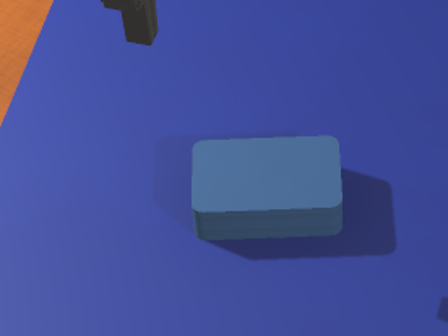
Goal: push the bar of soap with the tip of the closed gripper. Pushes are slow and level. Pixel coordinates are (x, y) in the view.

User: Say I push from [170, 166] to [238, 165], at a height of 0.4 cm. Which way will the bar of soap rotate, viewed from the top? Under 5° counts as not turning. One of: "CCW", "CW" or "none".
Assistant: CW
